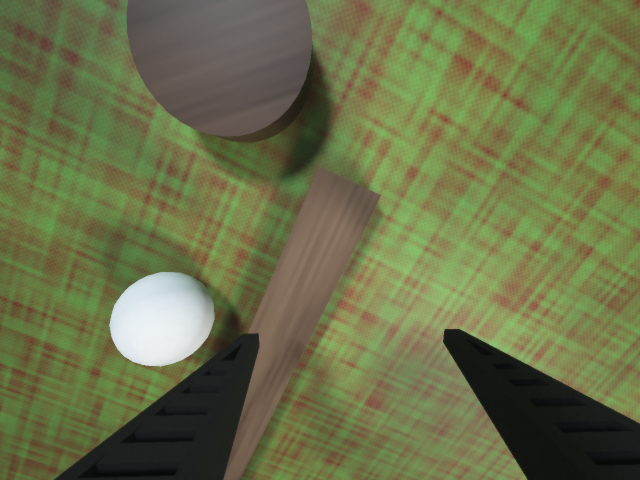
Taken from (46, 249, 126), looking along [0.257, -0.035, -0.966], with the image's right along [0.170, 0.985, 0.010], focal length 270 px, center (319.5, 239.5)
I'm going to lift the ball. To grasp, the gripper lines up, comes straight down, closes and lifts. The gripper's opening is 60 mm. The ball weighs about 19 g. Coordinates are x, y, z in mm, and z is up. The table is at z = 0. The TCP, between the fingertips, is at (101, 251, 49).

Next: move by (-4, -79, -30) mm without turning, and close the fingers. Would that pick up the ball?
Yes.

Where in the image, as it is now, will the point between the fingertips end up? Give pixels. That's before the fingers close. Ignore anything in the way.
(162, 314)

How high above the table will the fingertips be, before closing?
19 mm
